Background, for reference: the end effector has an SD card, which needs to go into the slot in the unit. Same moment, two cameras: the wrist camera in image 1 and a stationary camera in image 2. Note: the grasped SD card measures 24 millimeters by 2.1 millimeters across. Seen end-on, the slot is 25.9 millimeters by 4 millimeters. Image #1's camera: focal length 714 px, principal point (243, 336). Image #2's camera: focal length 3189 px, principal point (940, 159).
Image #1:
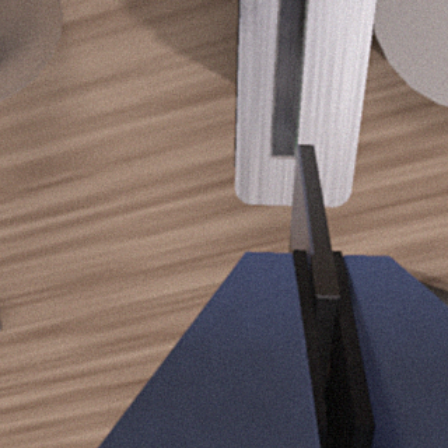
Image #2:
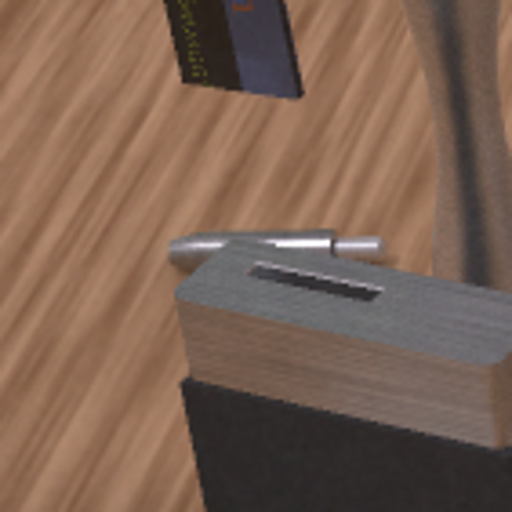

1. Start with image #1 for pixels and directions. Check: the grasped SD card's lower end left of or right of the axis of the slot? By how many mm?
Left, 1 mm
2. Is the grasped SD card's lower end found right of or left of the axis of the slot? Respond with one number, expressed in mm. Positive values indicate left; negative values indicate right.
1
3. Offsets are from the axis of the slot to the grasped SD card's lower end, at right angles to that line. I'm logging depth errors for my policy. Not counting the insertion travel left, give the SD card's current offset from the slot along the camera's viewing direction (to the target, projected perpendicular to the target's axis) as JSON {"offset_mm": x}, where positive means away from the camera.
{"offset_mm": 7}
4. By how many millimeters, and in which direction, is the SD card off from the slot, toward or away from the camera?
7 mm away from the camera
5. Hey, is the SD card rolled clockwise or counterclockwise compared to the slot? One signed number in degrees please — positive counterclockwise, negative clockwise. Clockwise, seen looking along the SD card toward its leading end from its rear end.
0.0
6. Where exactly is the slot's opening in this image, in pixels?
(288, 83)
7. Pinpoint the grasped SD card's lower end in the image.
(297, 230)
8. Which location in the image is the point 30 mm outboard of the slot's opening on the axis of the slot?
(297, 151)
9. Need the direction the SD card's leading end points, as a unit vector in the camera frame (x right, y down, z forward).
[0.01, -0.62, 0.78]
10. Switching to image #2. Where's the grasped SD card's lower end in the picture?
(243, 89)
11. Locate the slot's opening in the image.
(312, 281)
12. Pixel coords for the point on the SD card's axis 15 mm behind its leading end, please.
(226, 13)
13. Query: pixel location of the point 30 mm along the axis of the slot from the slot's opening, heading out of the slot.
(288, 137)
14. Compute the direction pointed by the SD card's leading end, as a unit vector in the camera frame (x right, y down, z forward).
[0.08, 0.86, 0.50]
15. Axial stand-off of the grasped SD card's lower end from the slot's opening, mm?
38 mm
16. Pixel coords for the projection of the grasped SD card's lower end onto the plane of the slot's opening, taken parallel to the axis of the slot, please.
(276, 274)
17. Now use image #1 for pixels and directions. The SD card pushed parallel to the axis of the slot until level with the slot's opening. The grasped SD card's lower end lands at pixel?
(286, 127)
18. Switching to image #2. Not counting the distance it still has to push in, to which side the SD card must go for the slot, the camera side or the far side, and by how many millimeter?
To the camera side, 4 mm.
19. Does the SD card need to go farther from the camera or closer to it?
Closer to the camera, by 4 mm.
